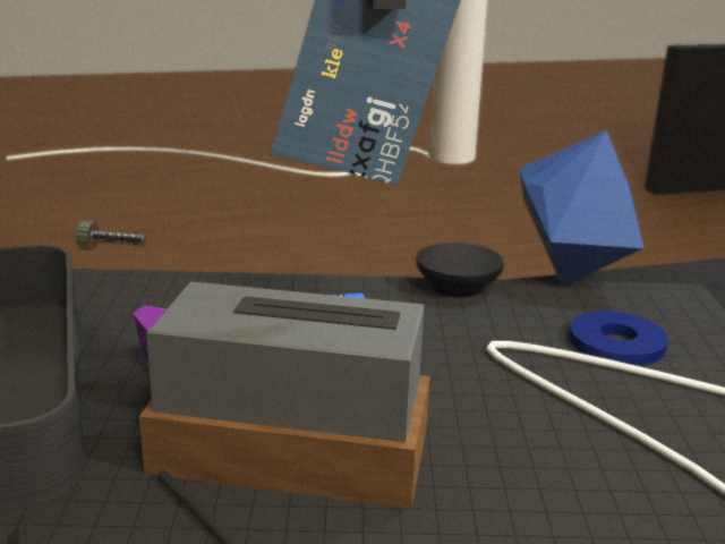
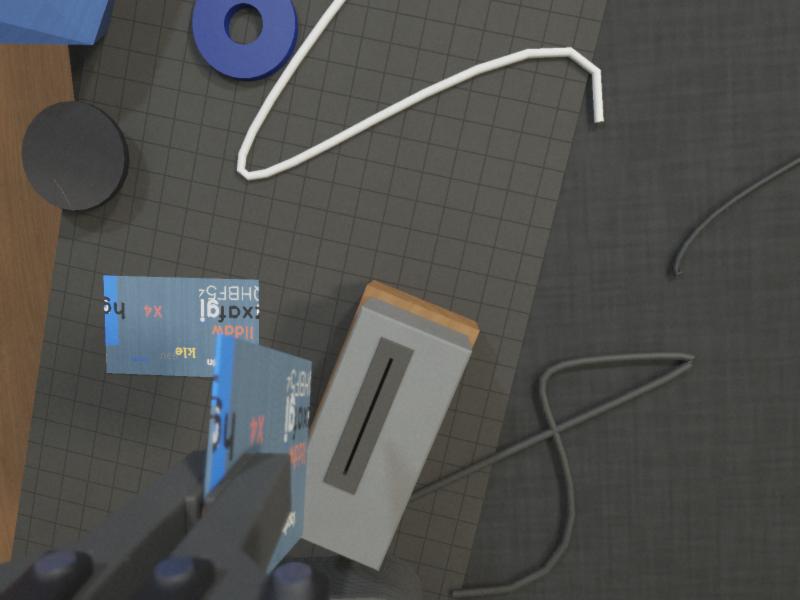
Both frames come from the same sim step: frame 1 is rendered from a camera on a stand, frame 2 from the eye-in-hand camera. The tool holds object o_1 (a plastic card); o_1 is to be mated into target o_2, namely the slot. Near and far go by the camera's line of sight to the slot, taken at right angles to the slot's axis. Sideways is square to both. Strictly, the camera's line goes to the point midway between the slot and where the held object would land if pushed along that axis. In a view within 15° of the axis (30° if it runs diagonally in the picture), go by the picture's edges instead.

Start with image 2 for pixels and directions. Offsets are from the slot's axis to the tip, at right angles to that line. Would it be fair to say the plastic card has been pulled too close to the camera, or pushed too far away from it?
pulled
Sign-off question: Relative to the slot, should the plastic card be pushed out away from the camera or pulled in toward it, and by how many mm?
Out away from the camera, 2.4 mm
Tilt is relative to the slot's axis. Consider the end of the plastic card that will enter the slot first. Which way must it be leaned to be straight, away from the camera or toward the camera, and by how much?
Toward the camera, 15°
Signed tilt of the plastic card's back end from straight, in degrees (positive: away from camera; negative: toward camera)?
-15°
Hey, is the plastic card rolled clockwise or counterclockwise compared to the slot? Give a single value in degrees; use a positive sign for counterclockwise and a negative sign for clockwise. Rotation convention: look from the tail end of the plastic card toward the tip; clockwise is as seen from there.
21
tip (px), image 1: (335,169)
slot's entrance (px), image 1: (317,310)
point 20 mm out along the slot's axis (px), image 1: (317,266)
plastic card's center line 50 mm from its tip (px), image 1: (373,49)
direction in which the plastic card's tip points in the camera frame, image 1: [-0.30, 0.89, 0.35]
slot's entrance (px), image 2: (367,417)
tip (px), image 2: (306,446)
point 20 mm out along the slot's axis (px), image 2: (360,434)
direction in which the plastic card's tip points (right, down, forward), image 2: [0.04, 0.18, 0.98]
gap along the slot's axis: 56.7 mm
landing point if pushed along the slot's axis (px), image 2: (337,396)
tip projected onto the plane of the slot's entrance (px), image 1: (333,296)
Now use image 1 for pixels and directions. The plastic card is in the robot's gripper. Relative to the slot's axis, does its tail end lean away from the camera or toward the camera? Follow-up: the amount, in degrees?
away, 1°
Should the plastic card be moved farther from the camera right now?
No
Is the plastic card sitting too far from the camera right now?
Yes
